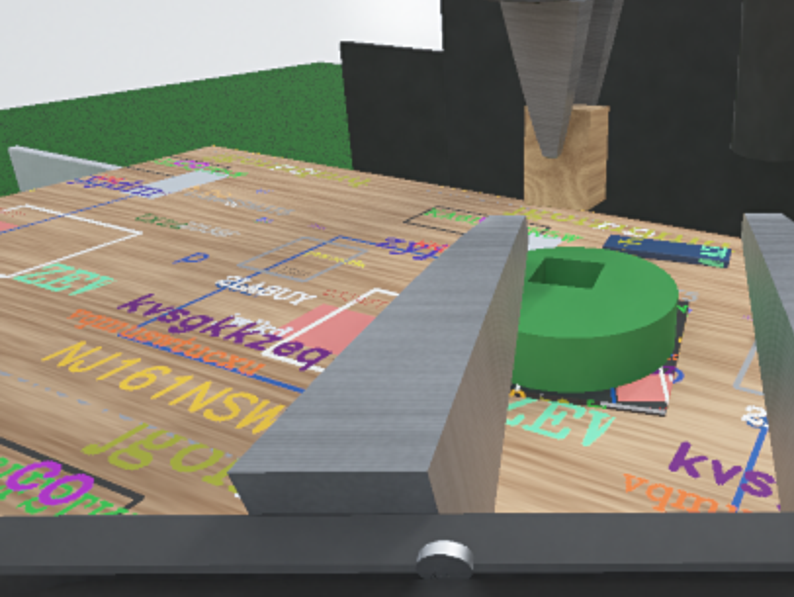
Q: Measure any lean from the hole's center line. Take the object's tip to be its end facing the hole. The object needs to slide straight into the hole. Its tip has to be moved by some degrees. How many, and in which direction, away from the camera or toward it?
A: 7.1 degrees, away from the camera.
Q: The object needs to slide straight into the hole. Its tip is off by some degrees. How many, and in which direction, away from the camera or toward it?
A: 7.1 degrees, toward the camera.
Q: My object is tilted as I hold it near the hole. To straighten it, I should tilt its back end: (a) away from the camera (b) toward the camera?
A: b
